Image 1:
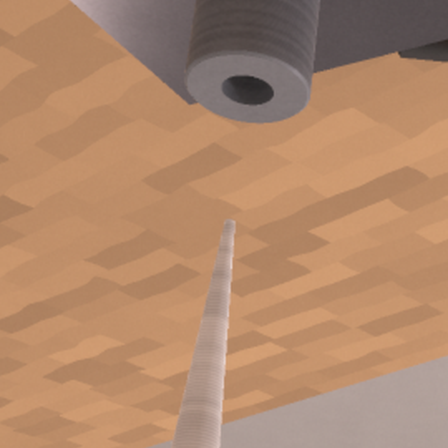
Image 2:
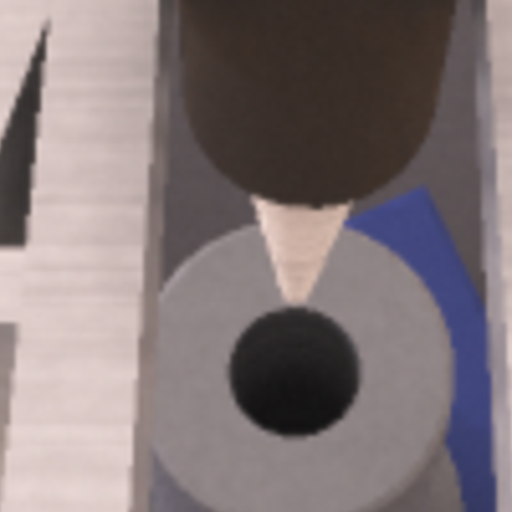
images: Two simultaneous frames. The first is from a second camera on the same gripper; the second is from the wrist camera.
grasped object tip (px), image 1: (229, 221)
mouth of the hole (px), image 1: (247, 90)
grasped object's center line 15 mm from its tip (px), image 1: (213, 330)
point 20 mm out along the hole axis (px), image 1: (230, 225)
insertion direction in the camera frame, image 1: [0.02, -0.91, 0.42]
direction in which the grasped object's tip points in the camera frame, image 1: [0.03, -0.89, 0.46]
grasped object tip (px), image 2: (295, 290)
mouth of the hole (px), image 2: (294, 372)
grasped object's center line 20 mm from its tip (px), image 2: (302, 194)
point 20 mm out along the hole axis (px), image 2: (295, 274)
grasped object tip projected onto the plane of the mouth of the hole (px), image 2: (295, 385)
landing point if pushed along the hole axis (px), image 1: (246, 87)
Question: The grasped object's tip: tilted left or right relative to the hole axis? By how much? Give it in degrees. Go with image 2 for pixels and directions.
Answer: 1° left
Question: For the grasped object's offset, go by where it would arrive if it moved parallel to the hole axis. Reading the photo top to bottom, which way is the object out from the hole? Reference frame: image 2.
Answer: Toward the bottom
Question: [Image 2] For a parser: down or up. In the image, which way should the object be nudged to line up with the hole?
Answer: up
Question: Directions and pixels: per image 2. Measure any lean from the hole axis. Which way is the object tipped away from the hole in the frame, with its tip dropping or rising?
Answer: rising
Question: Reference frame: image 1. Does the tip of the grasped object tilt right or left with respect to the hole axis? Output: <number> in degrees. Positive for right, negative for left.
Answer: 1
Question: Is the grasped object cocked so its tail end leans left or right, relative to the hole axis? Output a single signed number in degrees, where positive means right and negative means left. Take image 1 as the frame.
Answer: -1
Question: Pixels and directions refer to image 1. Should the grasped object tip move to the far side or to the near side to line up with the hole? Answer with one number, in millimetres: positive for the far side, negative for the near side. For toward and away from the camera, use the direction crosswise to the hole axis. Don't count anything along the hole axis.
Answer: 0.7
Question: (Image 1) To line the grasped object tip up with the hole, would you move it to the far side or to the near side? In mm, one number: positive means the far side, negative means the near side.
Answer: 0.7
